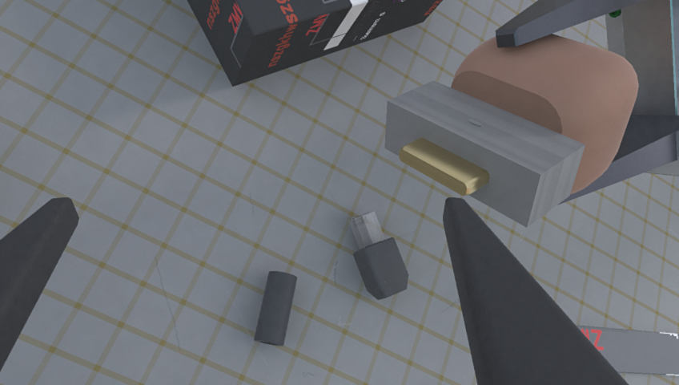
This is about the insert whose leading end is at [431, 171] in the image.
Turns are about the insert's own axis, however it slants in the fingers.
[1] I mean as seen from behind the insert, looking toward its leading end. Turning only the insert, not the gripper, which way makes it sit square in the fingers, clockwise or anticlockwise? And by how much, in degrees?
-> 21.6° clockwise
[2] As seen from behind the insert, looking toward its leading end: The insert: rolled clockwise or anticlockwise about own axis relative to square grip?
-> Anticlockwise
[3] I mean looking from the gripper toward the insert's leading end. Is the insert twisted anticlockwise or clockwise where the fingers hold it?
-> Anticlockwise
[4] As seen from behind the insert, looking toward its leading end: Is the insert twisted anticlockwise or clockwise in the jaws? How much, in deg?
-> 21.6° anticlockwise
